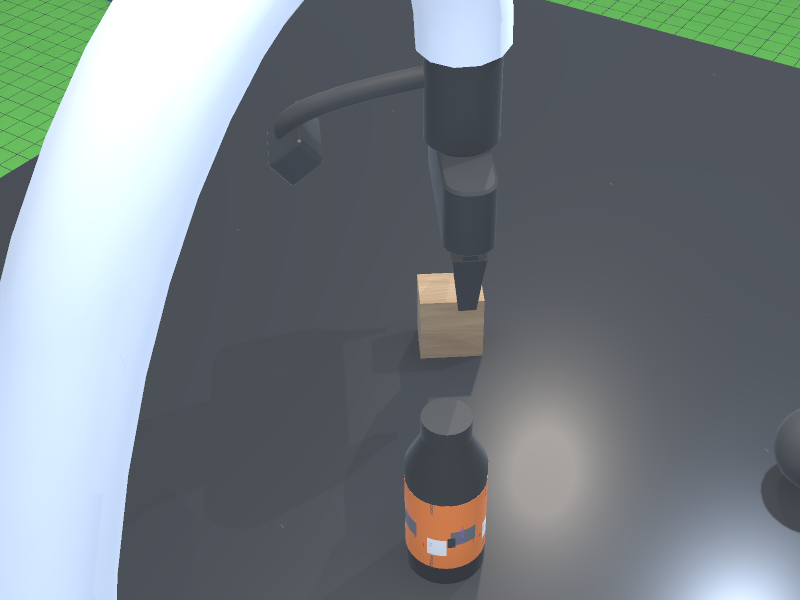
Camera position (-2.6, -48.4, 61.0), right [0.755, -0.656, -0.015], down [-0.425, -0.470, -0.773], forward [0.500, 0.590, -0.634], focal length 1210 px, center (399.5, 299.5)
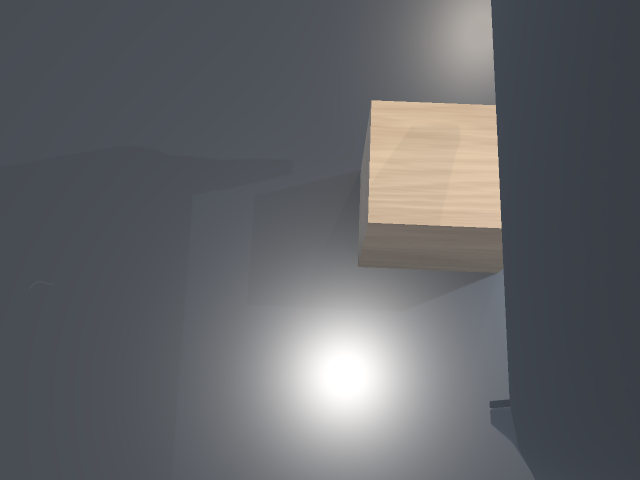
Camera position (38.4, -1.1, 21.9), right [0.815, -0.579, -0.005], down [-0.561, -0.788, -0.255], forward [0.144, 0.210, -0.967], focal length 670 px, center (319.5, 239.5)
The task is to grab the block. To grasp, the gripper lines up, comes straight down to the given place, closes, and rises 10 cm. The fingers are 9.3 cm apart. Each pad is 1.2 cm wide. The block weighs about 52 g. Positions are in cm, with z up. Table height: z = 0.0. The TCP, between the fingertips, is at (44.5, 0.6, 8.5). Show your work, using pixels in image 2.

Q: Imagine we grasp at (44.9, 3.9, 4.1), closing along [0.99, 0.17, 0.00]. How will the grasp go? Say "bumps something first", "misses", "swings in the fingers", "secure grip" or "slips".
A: Open fingertips: (291, 245) and (513, 33)
Their height above the table: 4.1 cm
Way in: clear.
The fingers overlap it by 1.2 cm from their tips.
They meet a corner or a slope.
That's too steep for friction to hold.
Answer: slips
